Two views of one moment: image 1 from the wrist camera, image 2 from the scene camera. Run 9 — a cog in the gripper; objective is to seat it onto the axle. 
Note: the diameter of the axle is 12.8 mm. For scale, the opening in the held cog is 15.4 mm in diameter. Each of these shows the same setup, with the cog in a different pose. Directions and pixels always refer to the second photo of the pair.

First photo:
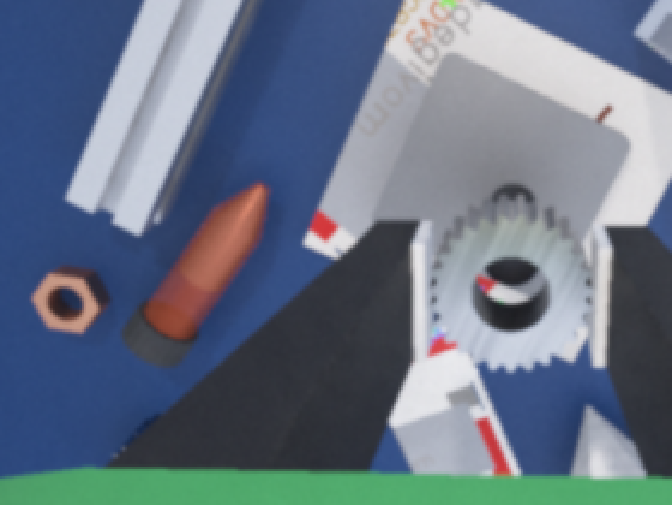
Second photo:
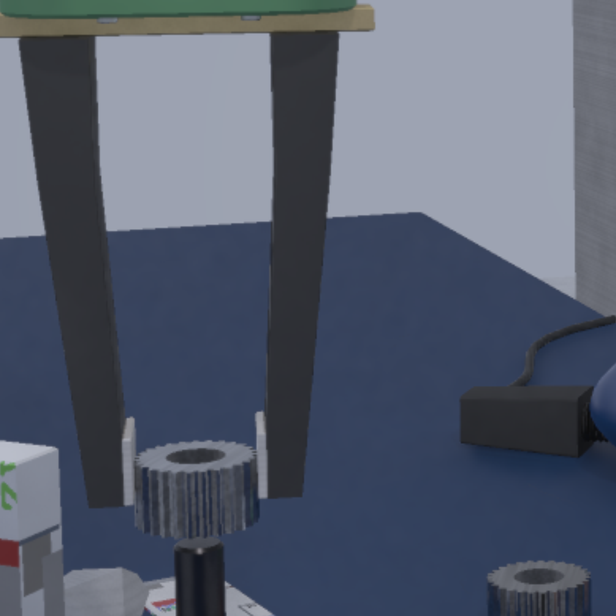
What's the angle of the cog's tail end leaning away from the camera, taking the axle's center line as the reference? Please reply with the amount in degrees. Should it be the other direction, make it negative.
0
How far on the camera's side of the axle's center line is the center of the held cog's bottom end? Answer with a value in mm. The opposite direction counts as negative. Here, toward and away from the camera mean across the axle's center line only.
0.0
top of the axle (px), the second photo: (198, 542)
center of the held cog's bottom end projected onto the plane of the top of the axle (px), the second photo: (198, 542)
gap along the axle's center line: 5.8 mm

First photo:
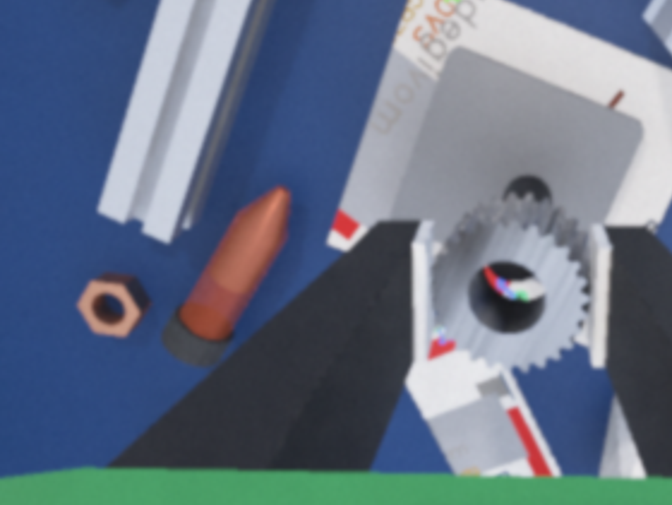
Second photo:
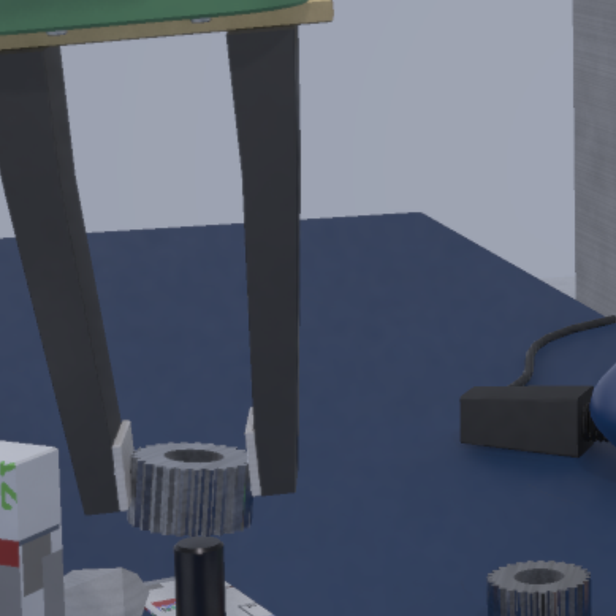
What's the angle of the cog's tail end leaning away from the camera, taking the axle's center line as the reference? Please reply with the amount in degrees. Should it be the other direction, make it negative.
2
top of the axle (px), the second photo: (198, 542)
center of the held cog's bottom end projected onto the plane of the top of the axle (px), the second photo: (190, 542)
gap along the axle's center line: 5.8 mm

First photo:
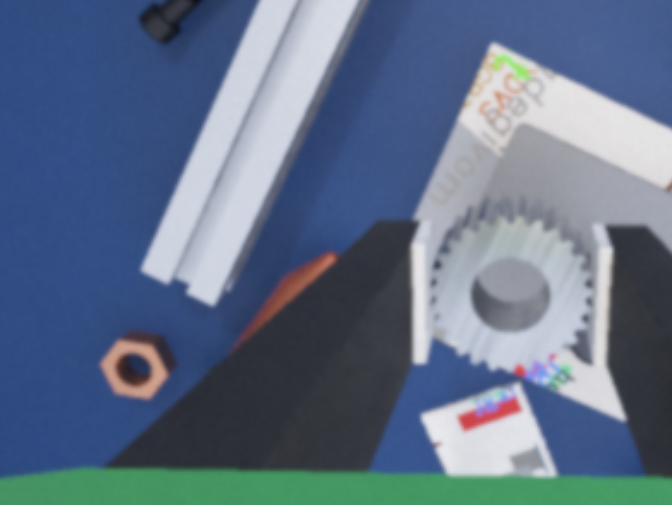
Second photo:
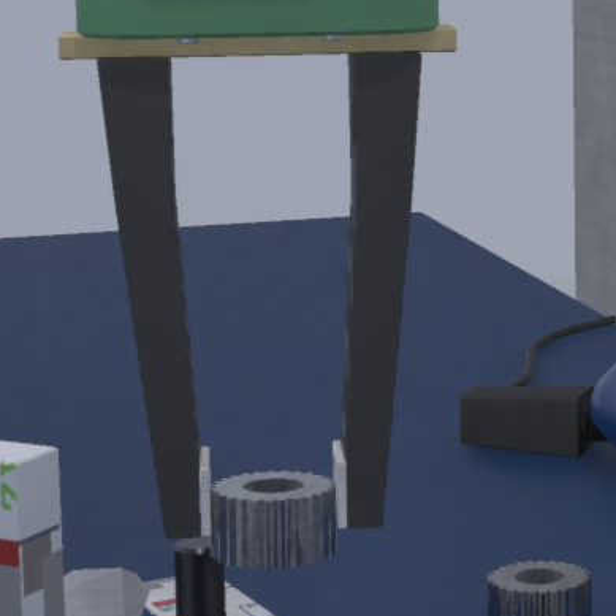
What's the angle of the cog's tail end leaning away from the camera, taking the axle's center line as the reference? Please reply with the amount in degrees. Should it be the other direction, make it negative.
2
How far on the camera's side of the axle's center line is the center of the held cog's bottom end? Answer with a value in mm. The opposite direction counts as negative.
16.6
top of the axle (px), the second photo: (198, 542)
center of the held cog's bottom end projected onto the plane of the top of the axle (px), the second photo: (274, 557)
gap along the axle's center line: 1.3 mm

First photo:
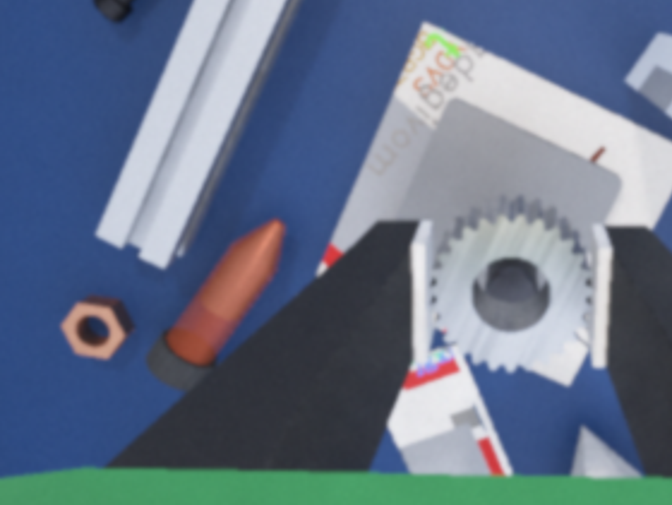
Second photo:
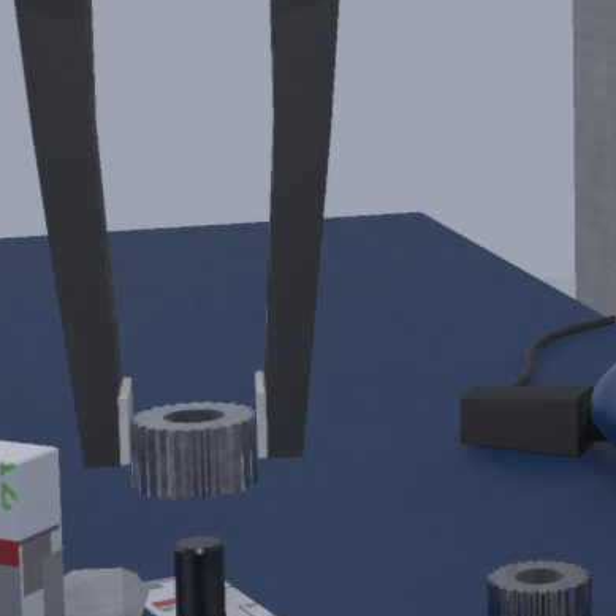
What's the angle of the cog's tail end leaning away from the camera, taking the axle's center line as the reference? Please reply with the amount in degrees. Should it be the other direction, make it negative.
1
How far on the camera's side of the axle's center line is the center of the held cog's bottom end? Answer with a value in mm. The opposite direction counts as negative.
12.3
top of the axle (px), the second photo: (198, 542)
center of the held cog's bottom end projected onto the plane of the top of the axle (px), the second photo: (198, 556)
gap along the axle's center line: 19.4 mm

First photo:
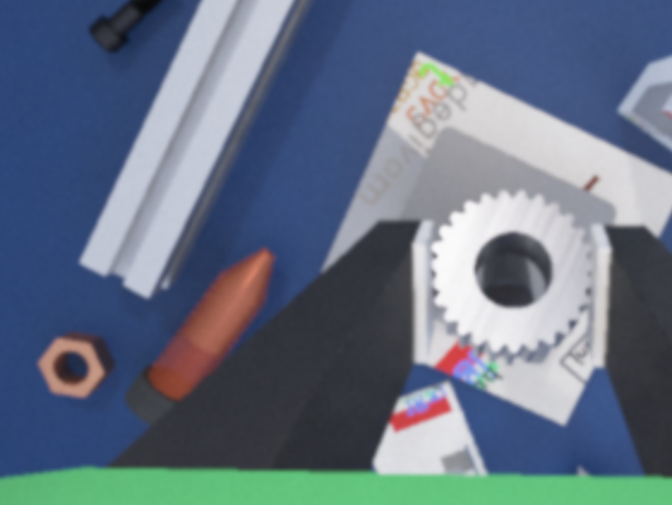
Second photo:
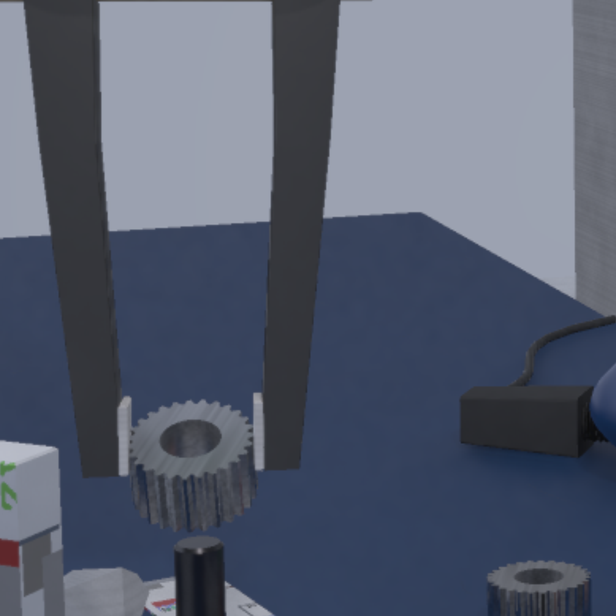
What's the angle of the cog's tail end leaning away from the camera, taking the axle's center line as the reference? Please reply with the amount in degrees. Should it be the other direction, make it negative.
-24
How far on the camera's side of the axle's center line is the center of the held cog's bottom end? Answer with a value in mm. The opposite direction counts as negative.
7.2
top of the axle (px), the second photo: (198, 542)
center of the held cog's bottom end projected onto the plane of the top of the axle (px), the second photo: (197, 550)
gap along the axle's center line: 15.6 mm
